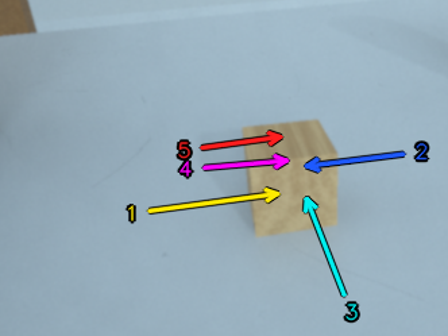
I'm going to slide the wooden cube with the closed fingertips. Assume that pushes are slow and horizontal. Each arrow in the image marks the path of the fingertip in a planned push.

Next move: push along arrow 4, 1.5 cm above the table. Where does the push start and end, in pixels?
From [204, 167] to [286, 160]

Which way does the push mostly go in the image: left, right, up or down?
right

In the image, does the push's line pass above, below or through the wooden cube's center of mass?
Above it

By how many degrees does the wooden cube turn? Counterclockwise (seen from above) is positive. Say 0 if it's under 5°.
-30
